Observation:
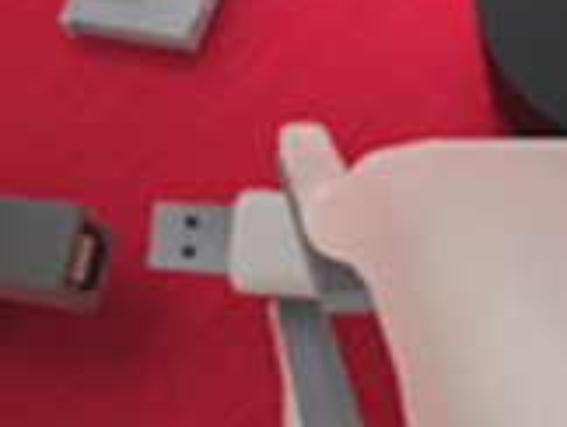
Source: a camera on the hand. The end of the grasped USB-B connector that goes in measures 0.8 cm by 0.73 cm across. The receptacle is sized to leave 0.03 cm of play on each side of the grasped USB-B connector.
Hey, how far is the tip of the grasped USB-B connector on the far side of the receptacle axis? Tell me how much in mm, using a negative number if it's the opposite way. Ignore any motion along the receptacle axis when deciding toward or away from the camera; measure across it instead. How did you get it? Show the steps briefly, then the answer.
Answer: Tip at x=164, y=237, receptacle at x=89, y=259
Gap along the axis ≈ 11.7 mm
Pushed straight in, it lands at x=86, y=228
Its miss has a component of 6.6 px to the near side
Scale that way ≈ 3.84 px/mm
Offset = 6.6 / 3.84 = 1.7 mm
So: -1.7

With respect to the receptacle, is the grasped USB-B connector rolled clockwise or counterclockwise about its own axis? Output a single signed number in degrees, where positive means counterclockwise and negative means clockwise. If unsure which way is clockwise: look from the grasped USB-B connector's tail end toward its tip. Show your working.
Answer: Across its tip, its midline runs from x=160, y=268 to x=167, y=206
Matched to the receptacle, that would run from x=157, y=266 to x=170, y=208
So it's rolled about 15° counterclockwise
So: 15

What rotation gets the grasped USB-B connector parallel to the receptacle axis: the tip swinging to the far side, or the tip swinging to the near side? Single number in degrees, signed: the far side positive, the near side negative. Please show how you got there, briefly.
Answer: Tip at x=164, y=237
10 mm back along its center line: x=234, y=241
If it were straight, that would be at x=236, y=244
The difference has a component of 1.6 px to the near side
At about 3.01 px/mm, that's 1.6 / 3.01 = 0.5 mm
Its tail end leans asin(0.5 / 10) = 3° that way, so its tip points to the far side
So: -3

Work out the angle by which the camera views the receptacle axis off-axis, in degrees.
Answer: 59°

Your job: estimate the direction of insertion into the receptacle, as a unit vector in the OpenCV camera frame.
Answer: [-0.89, -0.04, 0.45]

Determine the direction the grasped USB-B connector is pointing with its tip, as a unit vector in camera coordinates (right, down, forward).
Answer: [-0.87, 0.00, 0.49]
